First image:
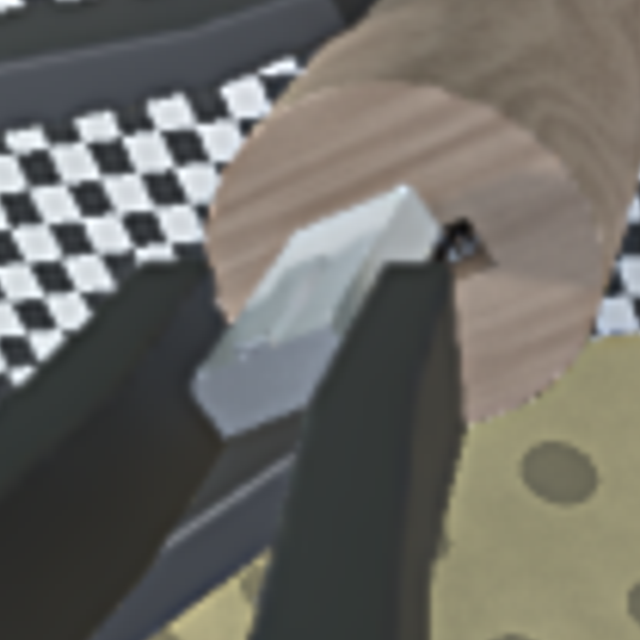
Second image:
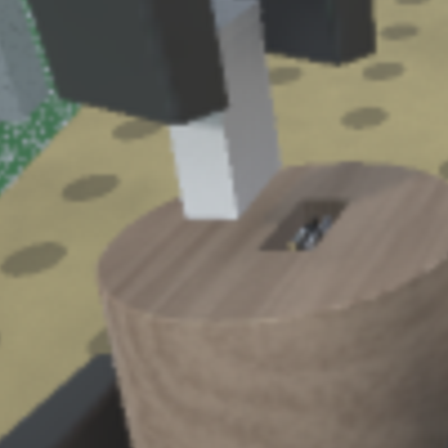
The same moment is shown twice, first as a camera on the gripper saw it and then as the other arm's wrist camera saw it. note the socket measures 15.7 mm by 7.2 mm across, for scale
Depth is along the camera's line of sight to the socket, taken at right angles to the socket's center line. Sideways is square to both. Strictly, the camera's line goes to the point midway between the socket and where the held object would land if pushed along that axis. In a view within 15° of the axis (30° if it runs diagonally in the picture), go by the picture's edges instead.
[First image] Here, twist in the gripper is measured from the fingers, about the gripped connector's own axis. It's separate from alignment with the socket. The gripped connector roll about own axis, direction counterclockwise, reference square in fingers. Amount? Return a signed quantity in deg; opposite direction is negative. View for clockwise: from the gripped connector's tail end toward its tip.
27
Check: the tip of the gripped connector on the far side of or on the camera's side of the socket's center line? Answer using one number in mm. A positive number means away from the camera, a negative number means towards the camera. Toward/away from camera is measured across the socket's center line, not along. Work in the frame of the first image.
-4.6
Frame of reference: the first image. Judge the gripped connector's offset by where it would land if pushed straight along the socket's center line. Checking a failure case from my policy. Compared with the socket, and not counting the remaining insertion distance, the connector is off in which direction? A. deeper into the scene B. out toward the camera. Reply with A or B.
B
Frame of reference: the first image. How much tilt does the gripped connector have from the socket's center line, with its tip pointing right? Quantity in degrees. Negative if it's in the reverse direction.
0
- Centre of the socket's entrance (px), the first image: [422, 265]
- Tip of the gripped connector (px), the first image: [369, 230]
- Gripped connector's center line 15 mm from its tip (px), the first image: [315, 317]
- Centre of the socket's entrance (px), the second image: [306, 223]
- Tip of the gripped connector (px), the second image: [236, 192]
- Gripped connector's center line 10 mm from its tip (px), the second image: [225, 123]
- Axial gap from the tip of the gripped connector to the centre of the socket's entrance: 4.7 mm
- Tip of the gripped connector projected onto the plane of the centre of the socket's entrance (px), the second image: [241, 224]
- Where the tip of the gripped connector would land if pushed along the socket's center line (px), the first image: [383, 207]
